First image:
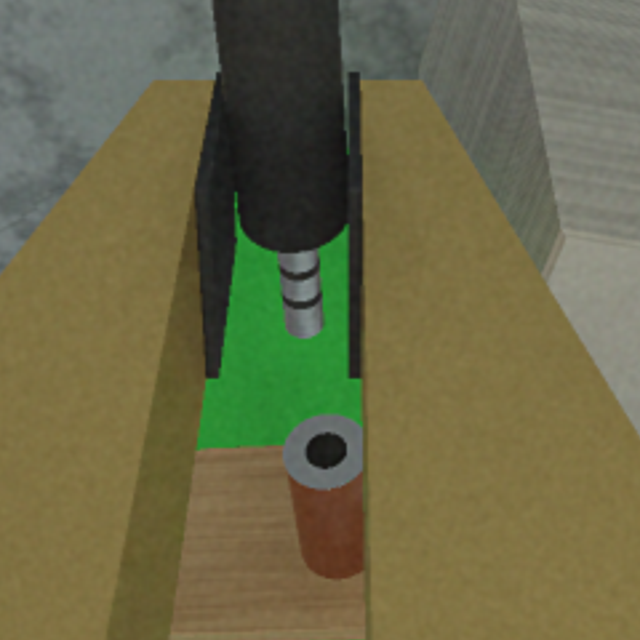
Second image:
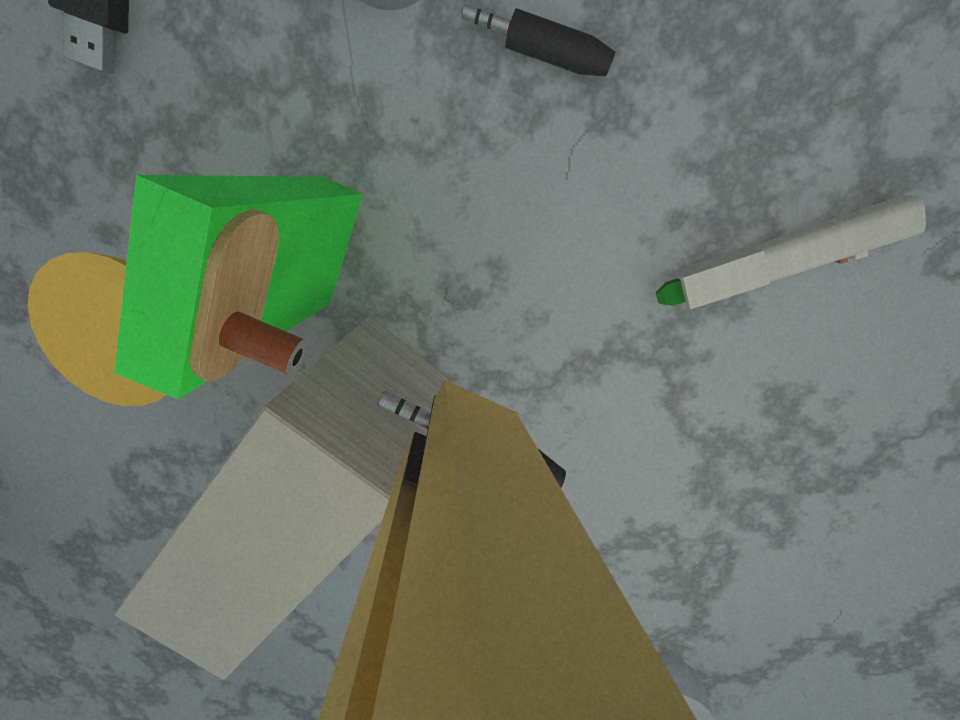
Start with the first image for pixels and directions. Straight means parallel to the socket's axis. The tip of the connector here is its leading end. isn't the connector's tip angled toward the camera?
no
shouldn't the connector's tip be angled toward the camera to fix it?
yes
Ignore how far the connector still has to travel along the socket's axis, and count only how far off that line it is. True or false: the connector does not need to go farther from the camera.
False
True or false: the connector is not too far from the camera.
True
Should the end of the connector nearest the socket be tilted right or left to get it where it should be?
right
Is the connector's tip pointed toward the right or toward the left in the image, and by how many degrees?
Toward the left, 2°
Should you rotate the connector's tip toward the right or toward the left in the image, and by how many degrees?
Toward the right, 2°
